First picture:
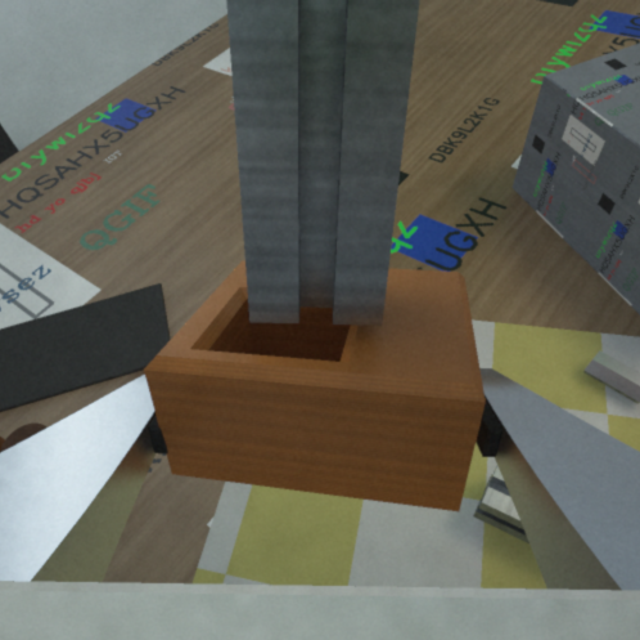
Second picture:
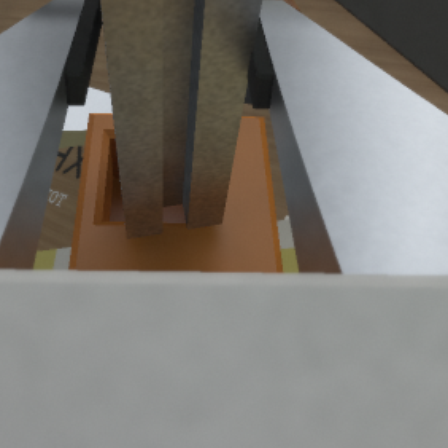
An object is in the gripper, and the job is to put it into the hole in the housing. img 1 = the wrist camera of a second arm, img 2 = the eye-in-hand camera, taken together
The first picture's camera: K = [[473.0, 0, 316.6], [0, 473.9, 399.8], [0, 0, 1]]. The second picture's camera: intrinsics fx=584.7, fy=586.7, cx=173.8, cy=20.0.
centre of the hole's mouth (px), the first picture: (286, 319)
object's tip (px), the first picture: (316, 295)
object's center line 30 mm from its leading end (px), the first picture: (321, 79)
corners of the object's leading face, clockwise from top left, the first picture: (263, 271), (371, 273), (382, 325), (249, 322)
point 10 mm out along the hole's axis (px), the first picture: (283, 260)
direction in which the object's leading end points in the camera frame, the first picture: [-0.02, 0.80, 0.60]
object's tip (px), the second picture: (167, 187)
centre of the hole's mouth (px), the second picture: (151, 175)
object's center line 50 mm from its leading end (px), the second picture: (169, 36)
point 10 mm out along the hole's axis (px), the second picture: (151, 151)
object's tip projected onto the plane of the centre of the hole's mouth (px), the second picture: (167, 193)
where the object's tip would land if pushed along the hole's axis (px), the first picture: (317, 311)
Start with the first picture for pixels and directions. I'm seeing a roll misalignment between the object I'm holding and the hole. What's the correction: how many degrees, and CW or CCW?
10° CW
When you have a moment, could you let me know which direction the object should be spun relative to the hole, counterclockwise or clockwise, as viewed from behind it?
Clockwise
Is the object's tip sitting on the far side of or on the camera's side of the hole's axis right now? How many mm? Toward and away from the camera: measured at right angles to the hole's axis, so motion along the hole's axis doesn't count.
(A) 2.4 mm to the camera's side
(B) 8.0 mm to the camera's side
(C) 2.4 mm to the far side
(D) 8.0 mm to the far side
C
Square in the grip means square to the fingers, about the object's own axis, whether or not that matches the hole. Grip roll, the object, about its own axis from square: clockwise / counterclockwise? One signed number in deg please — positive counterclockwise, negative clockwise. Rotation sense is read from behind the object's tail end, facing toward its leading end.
10
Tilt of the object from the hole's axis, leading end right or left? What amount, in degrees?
left, 2°
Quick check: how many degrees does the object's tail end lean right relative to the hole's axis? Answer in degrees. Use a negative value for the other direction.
2
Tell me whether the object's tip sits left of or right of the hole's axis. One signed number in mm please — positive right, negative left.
5.2
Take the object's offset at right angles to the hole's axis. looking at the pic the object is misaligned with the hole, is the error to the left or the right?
to the right
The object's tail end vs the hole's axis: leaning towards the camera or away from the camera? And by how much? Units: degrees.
towards, 1°
